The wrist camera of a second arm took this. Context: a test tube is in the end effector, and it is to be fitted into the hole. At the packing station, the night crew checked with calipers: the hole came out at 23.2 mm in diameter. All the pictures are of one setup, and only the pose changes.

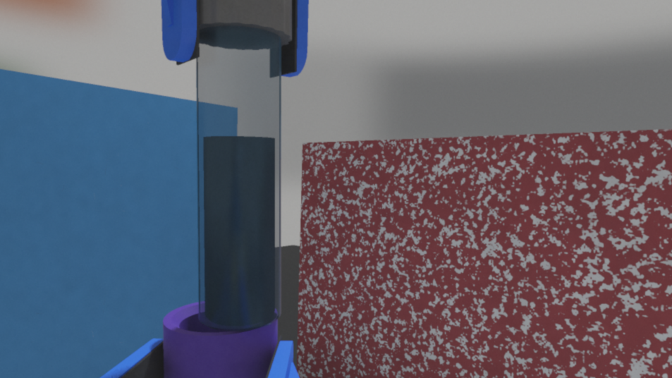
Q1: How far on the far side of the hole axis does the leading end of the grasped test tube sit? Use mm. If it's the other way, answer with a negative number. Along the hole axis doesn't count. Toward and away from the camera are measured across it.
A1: -4
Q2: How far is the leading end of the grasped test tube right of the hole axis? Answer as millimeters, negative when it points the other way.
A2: 5
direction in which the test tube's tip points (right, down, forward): [-0.01, 1.00, 0.06]

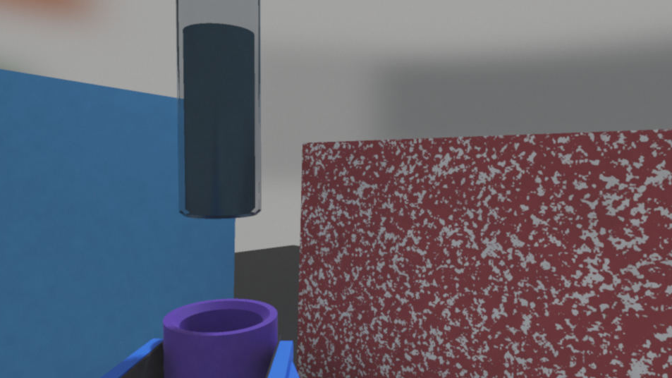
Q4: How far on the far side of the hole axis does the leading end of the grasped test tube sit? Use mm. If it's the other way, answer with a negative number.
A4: 0
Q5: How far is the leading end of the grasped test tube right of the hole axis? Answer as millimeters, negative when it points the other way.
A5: 0
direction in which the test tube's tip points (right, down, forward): [-0.01, 1.00, 0.06]

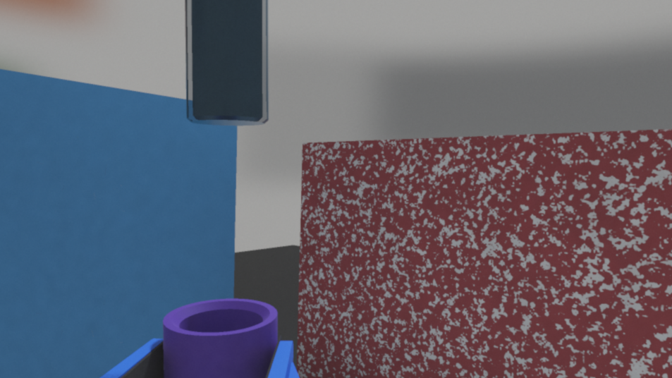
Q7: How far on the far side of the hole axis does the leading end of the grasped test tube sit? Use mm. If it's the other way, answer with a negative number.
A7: 1
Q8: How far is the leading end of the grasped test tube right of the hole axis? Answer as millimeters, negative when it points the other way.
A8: 2
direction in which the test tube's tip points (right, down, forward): [-0.01, 1.00, 0.06]
